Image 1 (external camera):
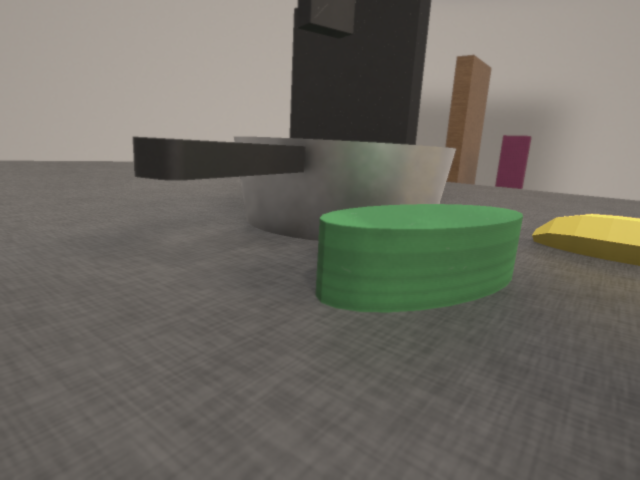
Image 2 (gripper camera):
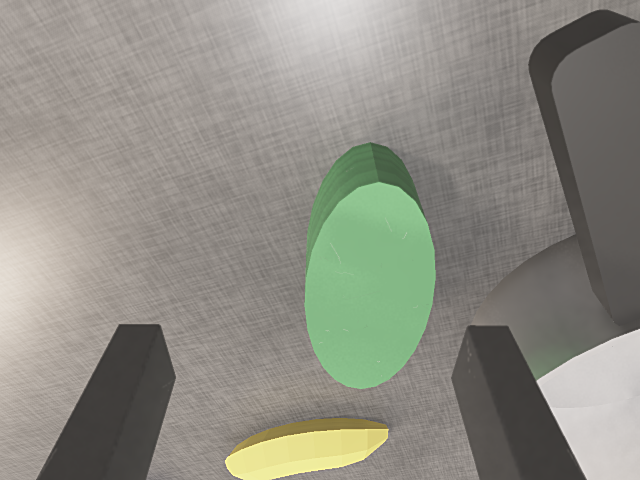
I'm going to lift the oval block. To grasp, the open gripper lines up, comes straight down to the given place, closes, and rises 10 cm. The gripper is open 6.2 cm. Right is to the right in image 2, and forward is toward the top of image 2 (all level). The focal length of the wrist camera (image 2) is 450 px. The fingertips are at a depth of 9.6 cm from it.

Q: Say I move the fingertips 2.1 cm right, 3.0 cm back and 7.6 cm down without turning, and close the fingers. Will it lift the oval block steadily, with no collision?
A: Yes

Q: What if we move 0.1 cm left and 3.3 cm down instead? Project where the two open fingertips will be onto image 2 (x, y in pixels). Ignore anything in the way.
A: [195, 256] and [423, 257]

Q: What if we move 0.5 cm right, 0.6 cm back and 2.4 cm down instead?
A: [215, 294] and [450, 295]

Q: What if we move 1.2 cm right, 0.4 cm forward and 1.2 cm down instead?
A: [233, 299] and [501, 301]
